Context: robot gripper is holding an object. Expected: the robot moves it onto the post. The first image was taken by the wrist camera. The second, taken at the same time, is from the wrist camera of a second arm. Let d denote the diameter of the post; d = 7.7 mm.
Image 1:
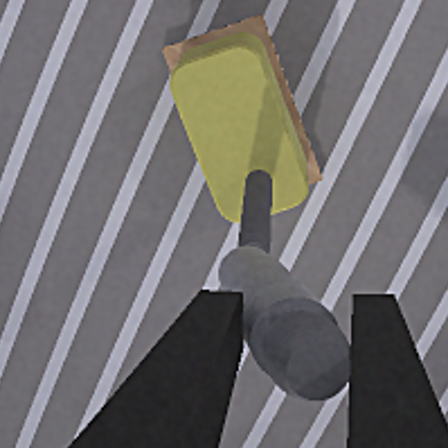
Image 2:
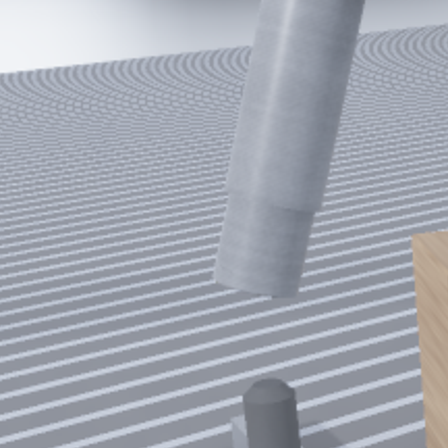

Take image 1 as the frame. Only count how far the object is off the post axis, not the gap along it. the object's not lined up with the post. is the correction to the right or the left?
to the right

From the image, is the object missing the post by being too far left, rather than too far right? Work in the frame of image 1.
Yes

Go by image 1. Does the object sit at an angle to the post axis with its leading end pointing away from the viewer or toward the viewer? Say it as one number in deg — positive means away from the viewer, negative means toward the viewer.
15.5

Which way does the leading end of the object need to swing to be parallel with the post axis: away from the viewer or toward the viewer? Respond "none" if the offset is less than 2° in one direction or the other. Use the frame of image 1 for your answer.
Toward

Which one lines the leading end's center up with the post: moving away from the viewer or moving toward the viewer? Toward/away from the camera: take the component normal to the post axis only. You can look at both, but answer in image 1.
Away

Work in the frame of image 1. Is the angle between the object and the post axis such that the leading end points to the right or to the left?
Left
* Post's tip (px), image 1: [253, 250]
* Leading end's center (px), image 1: [246, 273]
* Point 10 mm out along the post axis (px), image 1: [252, 268]
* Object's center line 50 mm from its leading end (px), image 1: [290, 332]
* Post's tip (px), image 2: [267, 383]
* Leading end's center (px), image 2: [255, 287]
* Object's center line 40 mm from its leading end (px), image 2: [311, 13]
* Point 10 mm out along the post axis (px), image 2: [260, 319]
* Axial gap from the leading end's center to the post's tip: 14.5 mm
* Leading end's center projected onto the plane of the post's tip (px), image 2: [265, 380]
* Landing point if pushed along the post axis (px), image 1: [249, 246]
